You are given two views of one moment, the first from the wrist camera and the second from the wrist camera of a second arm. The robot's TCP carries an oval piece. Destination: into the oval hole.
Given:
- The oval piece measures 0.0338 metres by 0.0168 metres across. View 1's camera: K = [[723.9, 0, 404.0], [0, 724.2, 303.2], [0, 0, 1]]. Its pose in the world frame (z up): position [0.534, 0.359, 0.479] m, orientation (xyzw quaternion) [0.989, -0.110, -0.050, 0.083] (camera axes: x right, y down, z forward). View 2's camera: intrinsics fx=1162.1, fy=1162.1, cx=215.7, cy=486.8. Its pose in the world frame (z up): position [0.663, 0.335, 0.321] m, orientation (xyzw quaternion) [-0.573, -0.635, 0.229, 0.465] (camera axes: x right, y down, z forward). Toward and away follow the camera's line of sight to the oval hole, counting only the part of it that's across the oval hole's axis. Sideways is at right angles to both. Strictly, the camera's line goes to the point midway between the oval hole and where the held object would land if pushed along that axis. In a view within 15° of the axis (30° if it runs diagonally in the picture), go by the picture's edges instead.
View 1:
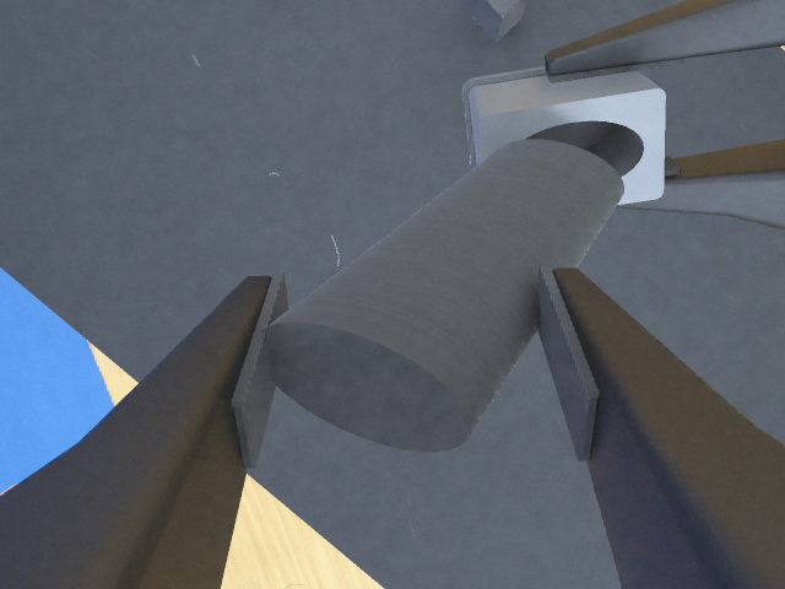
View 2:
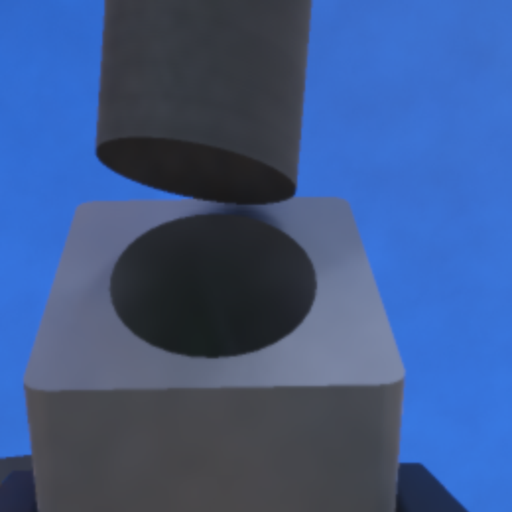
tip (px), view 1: [556, 175]
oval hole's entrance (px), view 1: [573, 158]
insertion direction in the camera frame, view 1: [0.00, -0.50, 0.87]
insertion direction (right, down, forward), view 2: [0.02, 0.86, 0.52]
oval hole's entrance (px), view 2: [213, 275]
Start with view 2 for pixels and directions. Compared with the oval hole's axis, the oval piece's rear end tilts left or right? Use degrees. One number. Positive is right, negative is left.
+6
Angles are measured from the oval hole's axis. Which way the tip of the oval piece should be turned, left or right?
It should be turned to the right.
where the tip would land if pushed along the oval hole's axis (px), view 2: [203, 254]
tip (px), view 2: [201, 175]
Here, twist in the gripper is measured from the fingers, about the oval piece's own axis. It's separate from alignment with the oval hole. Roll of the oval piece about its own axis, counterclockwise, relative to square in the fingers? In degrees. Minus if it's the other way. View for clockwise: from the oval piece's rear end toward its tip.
-9
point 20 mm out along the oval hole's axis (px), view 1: [590, 186]
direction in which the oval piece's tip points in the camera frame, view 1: [0.44, -0.42, 0.79]
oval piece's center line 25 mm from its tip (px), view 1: [525, 207]
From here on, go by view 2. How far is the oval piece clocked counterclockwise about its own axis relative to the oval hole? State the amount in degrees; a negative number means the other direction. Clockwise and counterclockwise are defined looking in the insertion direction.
-15
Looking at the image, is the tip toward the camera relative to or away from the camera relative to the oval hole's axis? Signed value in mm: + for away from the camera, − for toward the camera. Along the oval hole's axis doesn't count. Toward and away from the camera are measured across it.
+6
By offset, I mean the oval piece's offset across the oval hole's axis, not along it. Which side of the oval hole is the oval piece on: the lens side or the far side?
the far side
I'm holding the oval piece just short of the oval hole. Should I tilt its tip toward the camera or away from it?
Away from the camera.
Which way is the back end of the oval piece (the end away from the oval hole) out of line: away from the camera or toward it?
Away from the camera
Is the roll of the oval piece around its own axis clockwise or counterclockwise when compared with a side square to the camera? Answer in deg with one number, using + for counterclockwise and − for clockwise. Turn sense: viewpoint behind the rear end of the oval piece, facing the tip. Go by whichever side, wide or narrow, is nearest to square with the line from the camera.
-16
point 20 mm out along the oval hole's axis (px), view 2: [208, 46]
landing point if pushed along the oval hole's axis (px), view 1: [550, 165]
